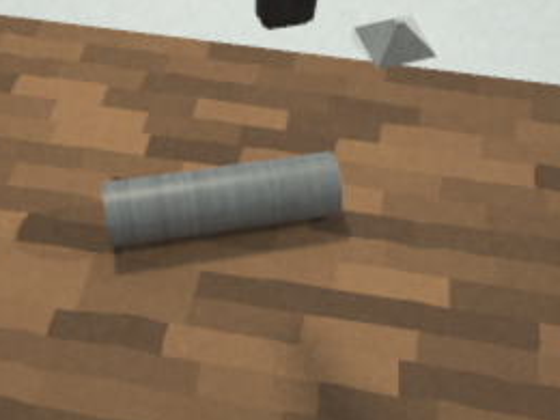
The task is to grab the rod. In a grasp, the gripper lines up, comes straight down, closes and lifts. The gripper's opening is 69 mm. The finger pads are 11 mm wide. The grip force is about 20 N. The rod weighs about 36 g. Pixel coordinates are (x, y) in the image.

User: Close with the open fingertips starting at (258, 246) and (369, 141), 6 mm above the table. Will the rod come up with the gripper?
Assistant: No.
